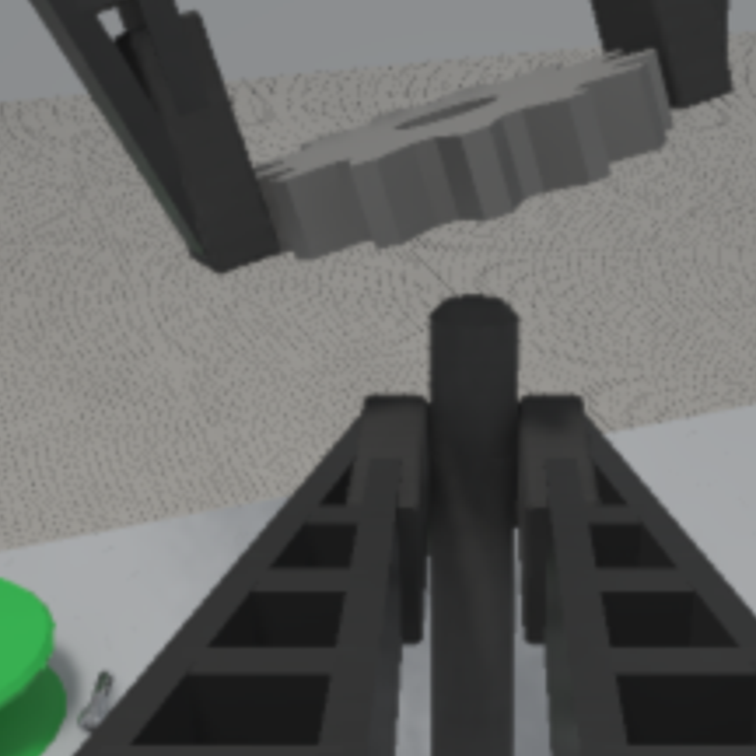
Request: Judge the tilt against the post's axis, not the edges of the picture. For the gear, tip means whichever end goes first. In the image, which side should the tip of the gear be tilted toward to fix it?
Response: Left
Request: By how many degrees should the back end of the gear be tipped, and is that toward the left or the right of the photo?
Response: 16.7°, toward the right.
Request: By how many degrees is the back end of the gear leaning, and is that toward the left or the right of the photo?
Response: 16.7°, toward the left.
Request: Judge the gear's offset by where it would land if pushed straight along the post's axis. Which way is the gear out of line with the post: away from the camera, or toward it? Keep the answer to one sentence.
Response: It is out of line away from the camera.
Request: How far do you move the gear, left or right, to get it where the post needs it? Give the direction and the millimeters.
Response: 0.6 mm right
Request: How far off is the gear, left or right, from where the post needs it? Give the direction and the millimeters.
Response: 0.6 mm left
